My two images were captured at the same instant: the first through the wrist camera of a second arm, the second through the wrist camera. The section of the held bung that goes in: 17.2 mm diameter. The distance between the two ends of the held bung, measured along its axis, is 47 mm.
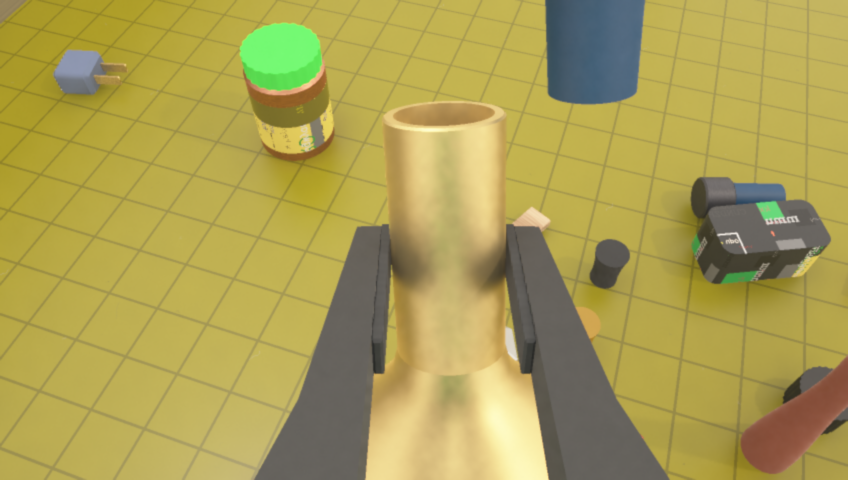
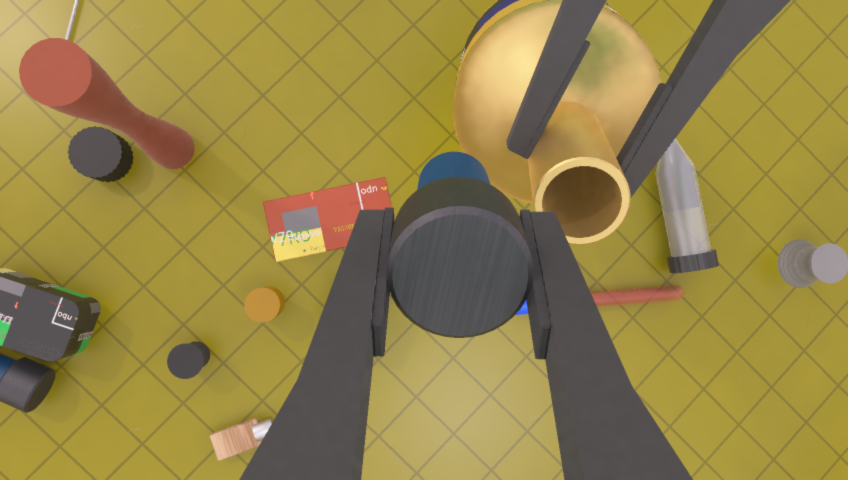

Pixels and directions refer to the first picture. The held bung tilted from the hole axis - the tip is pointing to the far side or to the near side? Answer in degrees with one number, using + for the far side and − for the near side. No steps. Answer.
5

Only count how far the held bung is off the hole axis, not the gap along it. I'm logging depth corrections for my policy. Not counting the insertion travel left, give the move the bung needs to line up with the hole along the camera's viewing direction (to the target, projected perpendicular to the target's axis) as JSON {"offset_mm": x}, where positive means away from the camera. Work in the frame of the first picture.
{"offset_mm": -13}

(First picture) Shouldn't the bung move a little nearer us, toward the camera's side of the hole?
Yes
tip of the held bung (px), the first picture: (591, 90)
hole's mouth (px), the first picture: (443, 113)
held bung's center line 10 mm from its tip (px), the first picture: (593, 35)
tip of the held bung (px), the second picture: (453, 185)
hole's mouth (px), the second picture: (581, 202)
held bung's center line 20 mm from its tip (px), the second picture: (455, 217)
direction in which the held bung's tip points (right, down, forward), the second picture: [0.02, -0.39, 0.92]
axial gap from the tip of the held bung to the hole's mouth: 1 mm
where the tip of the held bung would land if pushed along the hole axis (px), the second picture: (453, 184)
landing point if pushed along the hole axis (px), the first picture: (591, 96)
